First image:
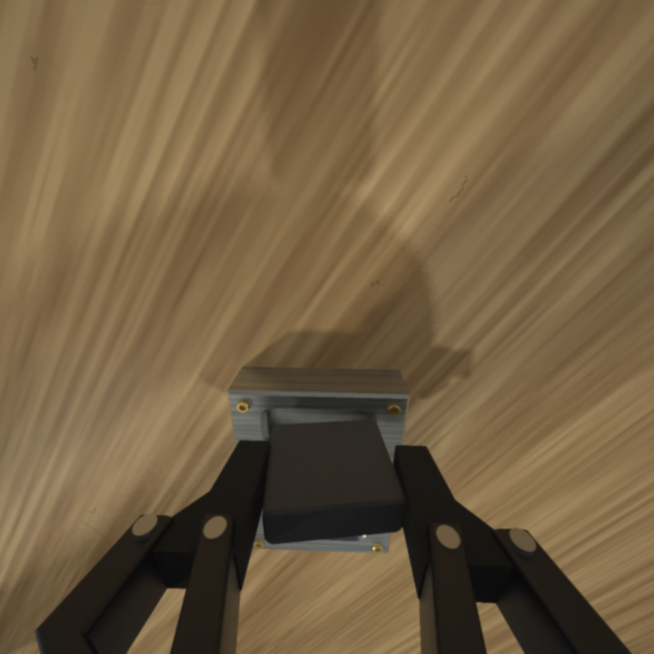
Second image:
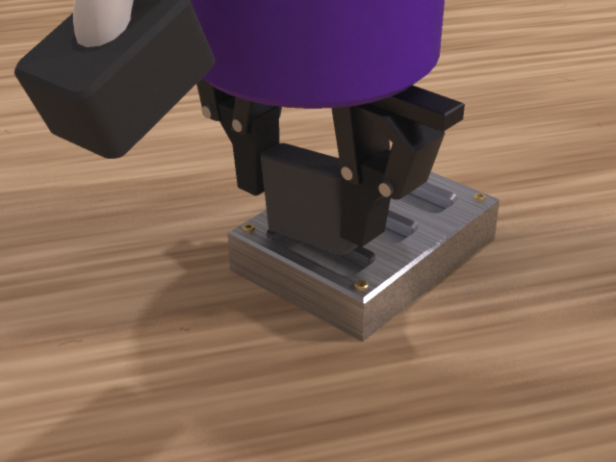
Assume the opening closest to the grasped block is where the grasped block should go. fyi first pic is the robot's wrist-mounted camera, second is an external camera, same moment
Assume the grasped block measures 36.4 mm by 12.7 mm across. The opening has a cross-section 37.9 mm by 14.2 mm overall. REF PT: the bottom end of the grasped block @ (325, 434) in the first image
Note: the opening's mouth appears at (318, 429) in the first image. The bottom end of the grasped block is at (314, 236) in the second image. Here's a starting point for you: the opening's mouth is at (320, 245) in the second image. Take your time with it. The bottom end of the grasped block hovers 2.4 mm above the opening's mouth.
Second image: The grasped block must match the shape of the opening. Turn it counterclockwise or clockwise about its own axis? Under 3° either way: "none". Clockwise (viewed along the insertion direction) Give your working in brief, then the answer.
Across its leading end, its midline runs from (279, 224) to (352, 249)
Matched to the opening, that would run from (279, 224) to (352, 249)
So it's rolled about 0°
Answer: none
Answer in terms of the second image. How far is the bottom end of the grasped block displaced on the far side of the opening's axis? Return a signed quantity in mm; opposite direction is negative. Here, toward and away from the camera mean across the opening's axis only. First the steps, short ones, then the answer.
The second image: leading end at (314, 236), opening at (320, 245)
The first image: leading end at (325, 434), opening at (318, 429)
Let g be the gap along the axis, d the offset away from the second image's camera, and s the offset to the right in the second image
s ≈ -1.9 mm
In the second image it looks 3.0 mm out along the axis: 0.82 g + 0.57 d = 3.0
In the first image it looks 2.6 mm across the axis (right is positive): 0.7 d - 0.72 s = 2.6
Solving: g = 2.4 mm, d = 1.8 mm
Answer: 1.8
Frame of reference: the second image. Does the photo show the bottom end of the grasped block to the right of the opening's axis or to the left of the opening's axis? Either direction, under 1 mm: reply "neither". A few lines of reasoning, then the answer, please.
Leading end at (314, 236), opening at (320, 245)
Gap along the axis ≈ 2.4 mm
Pushed straight in, it lands at (314, 242)
Its miss has a component of 5.2 px left
Scale that way ≈ 2.8 px/mm
Offset = 5.2 / 2.8 = 1.9 mm
Answer: left
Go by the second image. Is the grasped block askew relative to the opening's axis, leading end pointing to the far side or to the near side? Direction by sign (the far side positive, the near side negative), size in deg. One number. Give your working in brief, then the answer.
Leading end at (314, 236)
30 mm back along its center line: (308, 159)
If it were straight, that would be at (314, 163)
The difference has a component of 4.6 px to the far side
At about 1.48 px/mm, that's 4.6 / 1.48 = 3.1 mm
Its tail end leans asin(3.1 / 30) = 6° that way, so its leading end points to the near side
Answer: -6
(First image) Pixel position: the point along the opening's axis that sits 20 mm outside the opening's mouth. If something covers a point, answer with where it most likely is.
(314, 476)
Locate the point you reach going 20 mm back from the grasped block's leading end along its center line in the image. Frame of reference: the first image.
(331, 486)
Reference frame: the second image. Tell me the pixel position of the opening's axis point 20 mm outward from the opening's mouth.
(320, 197)
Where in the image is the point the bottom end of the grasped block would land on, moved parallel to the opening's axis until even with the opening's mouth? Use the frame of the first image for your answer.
(325, 429)
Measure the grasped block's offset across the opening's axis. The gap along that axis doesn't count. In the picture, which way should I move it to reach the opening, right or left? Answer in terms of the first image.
left
